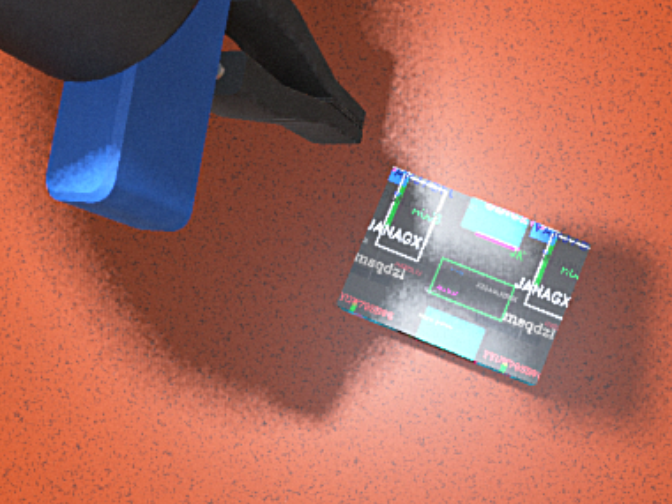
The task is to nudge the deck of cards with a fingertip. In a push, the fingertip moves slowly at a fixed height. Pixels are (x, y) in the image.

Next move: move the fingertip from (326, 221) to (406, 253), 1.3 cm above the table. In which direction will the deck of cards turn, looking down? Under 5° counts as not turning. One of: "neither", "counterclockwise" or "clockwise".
neither
